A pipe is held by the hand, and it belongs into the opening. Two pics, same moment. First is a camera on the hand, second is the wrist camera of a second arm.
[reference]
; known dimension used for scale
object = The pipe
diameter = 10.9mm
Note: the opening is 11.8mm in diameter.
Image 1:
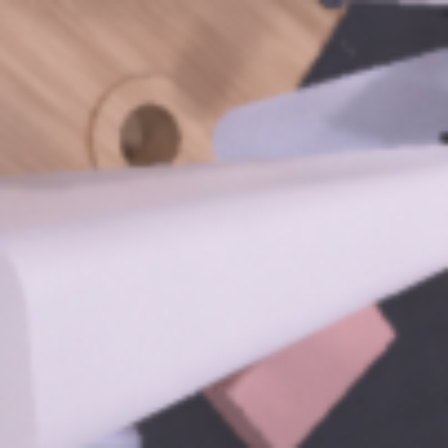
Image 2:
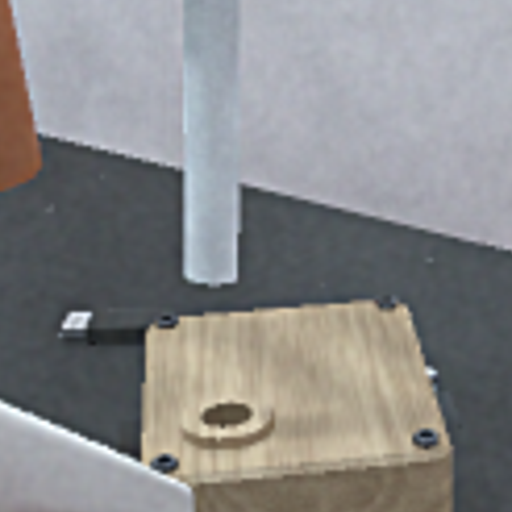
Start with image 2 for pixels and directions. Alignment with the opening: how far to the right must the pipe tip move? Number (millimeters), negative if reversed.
-1
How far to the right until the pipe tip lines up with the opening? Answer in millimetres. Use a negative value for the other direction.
-1
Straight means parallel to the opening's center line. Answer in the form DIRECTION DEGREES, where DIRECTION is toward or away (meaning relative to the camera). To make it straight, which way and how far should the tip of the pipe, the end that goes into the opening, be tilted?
away 4.9
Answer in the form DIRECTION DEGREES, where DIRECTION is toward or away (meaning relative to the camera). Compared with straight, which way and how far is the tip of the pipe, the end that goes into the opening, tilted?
toward 4.9
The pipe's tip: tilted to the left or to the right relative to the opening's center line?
left
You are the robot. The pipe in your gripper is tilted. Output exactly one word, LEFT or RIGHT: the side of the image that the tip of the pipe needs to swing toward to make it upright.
RIGHT
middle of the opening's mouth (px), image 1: (150, 139)
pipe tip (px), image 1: (244, 143)
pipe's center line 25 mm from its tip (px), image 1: (330, 123)
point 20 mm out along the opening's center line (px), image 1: (202, 143)
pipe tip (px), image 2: (212, 276)
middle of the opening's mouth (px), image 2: (226, 414)
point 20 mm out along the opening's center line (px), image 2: (216, 334)
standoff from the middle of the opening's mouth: 33 mm
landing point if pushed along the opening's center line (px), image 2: (229, 414)
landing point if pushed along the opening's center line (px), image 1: (152, 136)
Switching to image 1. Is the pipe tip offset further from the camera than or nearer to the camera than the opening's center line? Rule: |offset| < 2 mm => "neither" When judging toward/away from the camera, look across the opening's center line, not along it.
neither
